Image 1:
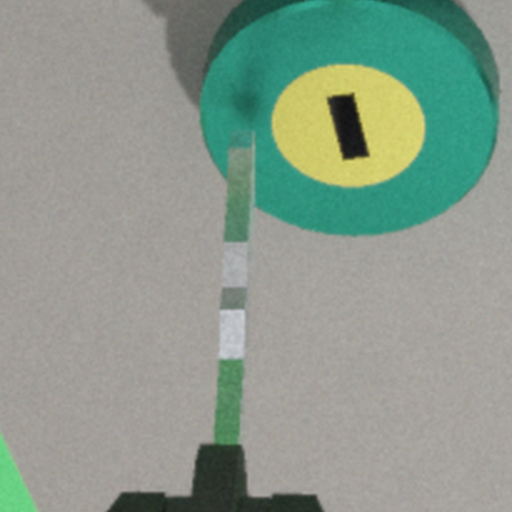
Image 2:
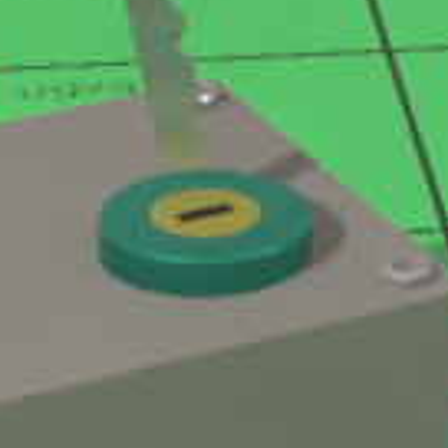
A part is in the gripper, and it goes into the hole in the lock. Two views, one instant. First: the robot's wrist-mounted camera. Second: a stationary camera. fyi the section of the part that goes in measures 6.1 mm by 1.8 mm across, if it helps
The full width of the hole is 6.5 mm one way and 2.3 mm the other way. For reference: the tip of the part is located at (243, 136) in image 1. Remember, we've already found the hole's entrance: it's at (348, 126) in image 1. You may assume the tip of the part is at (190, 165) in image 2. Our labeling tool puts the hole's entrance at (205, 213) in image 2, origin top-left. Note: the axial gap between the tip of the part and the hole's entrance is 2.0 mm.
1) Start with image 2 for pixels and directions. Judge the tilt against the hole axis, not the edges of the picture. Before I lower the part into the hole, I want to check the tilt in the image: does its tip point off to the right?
Yes
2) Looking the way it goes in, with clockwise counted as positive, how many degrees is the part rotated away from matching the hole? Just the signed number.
+12
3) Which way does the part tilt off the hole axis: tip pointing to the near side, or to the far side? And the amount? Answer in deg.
Far side, 5 deg
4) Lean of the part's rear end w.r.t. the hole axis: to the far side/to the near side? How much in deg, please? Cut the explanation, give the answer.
Near side, 5 deg
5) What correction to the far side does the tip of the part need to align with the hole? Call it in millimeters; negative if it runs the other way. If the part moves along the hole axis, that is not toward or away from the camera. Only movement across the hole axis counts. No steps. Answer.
-8.0
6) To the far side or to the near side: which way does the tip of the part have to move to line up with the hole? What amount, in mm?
Near side, 8.0 mm
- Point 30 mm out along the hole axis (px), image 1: (324, 401)
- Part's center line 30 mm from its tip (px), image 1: (227, 467)
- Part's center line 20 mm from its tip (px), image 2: (155, 11)
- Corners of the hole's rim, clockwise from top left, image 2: (174, 215), (227, 203), (236, 211), (183, 223)
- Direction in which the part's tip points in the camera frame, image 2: [0.14, 0.90, 0.41]
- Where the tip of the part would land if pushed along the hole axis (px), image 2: (190, 182)
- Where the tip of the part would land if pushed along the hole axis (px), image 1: (245, 120)
